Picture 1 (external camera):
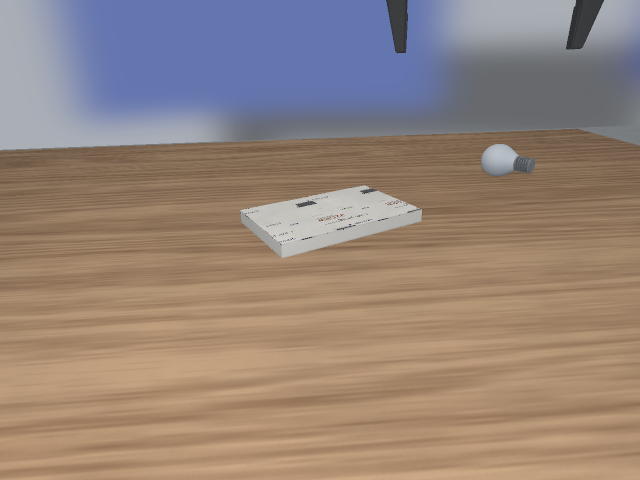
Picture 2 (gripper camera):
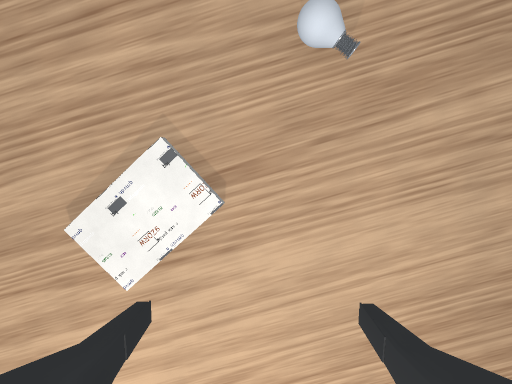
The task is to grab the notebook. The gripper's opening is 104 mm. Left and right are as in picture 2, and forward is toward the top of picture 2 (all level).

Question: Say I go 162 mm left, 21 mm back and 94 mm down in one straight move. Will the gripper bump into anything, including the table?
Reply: No
